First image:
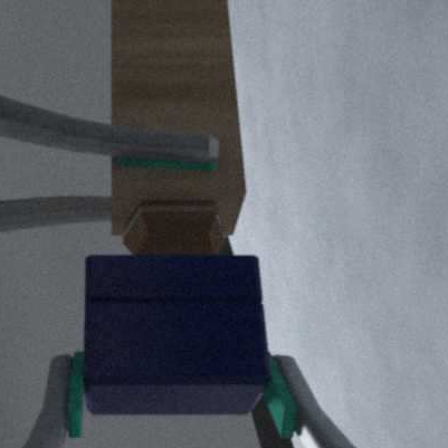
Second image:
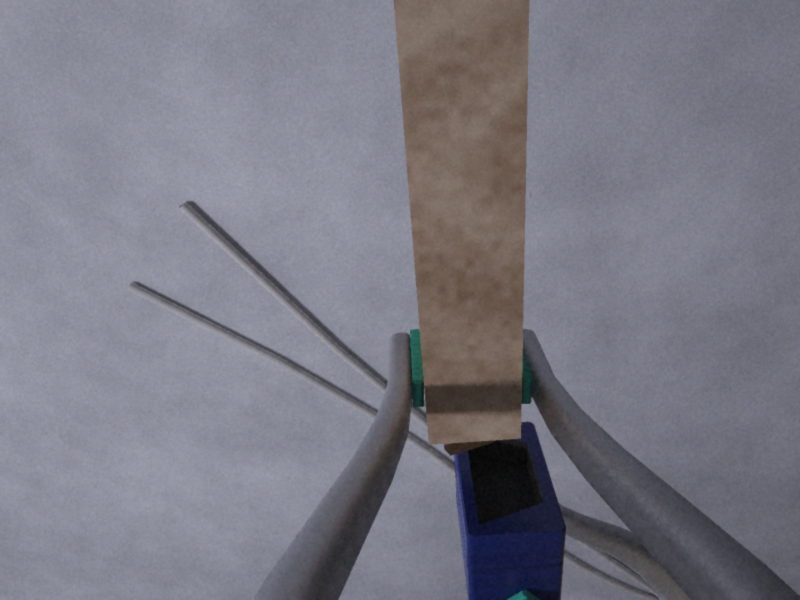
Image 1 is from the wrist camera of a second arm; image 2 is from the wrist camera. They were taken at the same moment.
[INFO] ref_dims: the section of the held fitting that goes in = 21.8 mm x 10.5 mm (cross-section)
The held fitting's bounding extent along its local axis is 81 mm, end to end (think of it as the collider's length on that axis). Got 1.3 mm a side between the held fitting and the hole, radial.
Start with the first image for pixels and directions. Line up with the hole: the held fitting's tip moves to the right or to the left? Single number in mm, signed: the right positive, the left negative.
-1.9
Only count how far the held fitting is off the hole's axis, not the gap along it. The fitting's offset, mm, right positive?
1.9 mm
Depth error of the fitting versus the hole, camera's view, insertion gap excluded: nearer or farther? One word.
farther
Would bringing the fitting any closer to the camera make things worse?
No
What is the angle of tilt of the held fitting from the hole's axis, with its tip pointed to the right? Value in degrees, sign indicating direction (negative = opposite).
0
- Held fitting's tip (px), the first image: [176, 246]
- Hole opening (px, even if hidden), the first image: [168, 278]
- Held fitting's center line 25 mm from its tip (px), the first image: [172, 147]
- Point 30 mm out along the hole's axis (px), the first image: [163, 150]
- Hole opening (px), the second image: [503, 472]
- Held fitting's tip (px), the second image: [467, 423]
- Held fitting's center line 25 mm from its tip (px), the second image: [463, 315]
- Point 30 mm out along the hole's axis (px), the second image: [503, 350]
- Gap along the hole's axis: 11.2 mm
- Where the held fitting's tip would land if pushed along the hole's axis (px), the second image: [469, 465]
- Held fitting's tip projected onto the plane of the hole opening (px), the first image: [179, 295]
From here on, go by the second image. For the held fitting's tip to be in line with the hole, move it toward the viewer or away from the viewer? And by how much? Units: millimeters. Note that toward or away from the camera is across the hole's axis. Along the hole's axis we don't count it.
Toward, 1.8 mm
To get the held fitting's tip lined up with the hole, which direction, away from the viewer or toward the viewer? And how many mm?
Toward, 1.8 mm
